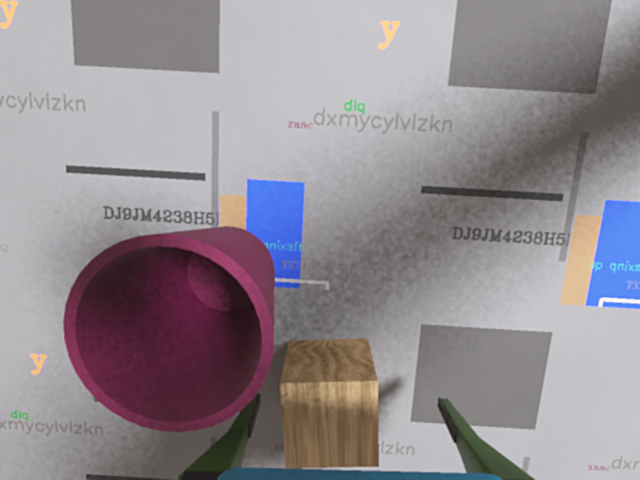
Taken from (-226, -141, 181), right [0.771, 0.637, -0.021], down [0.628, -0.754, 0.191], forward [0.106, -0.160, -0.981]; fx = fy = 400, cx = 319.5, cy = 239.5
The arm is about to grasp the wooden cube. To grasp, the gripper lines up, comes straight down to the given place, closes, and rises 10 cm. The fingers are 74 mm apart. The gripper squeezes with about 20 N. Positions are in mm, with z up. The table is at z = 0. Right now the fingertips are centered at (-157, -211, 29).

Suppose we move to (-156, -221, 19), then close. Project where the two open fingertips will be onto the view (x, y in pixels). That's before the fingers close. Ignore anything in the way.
(252, 403) and (417, 406)

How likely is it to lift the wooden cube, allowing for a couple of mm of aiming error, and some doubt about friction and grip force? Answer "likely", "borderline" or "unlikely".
likely

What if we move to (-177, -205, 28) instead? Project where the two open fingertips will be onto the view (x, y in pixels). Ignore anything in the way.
(231, 359) and (409, 362)

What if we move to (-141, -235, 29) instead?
(257, 458) and (428, 462)
